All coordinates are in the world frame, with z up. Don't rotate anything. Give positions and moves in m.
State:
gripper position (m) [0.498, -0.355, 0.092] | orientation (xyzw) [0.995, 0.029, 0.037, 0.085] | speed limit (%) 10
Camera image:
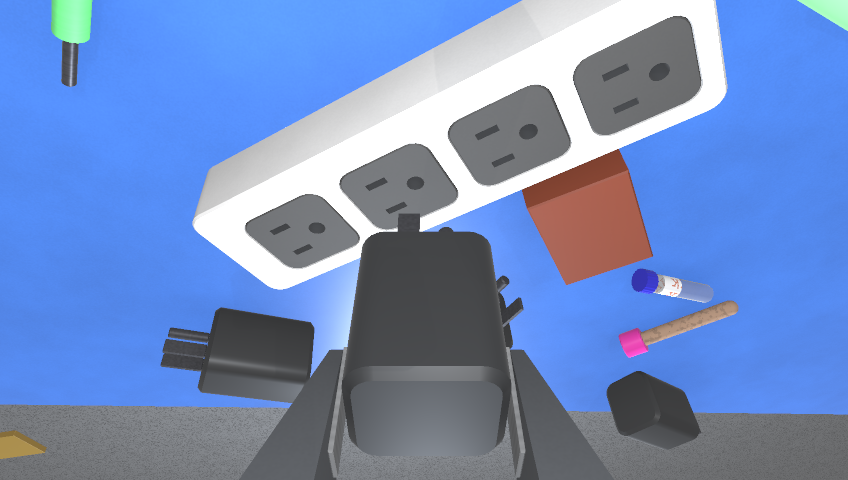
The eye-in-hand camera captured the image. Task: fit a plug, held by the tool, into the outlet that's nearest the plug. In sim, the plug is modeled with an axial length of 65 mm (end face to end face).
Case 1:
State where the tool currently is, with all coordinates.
[0.498, -0.355, 0.092]
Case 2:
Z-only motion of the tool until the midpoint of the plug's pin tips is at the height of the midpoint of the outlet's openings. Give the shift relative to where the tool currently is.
[0.000, 0.000, -0.021]
